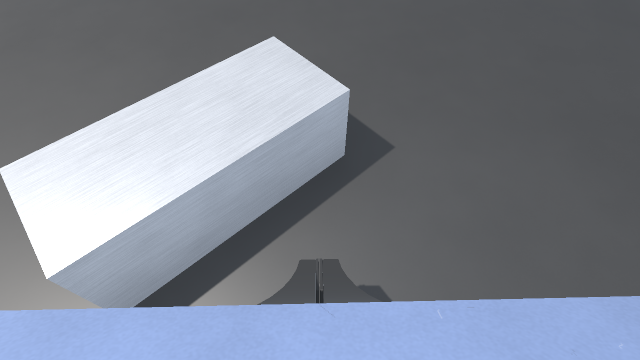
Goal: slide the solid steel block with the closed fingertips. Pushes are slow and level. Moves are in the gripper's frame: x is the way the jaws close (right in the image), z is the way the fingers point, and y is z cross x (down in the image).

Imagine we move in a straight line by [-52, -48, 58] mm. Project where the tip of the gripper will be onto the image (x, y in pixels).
[211, 123]

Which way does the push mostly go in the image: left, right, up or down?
up

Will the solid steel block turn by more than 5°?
Yes.
